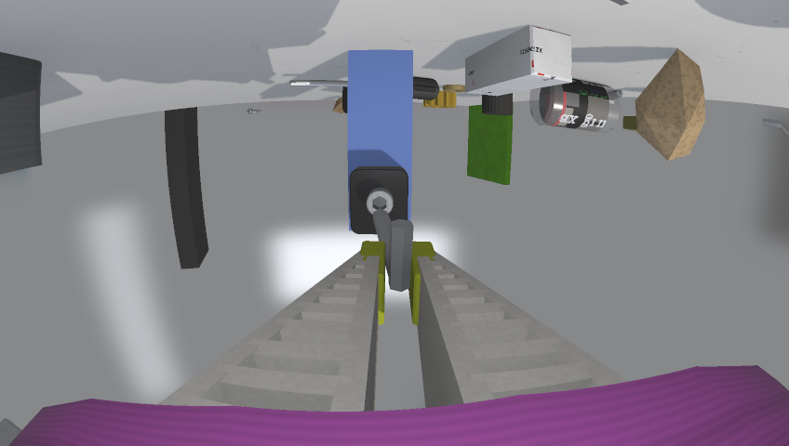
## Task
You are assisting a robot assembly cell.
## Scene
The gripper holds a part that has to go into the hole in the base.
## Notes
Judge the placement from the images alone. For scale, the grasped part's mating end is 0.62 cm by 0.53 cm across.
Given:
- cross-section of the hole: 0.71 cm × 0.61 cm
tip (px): [380, 215]
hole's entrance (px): [379, 203]
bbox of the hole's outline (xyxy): [372, 196, 386, 211]
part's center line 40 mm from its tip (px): [397, 269]
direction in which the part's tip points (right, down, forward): [-0.16, -0.39, 0.91]
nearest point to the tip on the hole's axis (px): [378, 215]
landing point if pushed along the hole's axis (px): [381, 203]
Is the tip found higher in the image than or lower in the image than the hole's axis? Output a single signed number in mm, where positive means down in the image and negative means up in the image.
0
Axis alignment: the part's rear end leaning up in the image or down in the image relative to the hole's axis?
down
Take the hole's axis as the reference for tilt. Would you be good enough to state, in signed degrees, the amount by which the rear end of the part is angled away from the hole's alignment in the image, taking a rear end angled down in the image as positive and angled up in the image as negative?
+8.4°
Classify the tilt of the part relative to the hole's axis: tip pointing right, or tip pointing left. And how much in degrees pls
left, 8.2 degrees
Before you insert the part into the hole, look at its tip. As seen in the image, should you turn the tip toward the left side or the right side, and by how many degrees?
The right side, 8.2 degrees
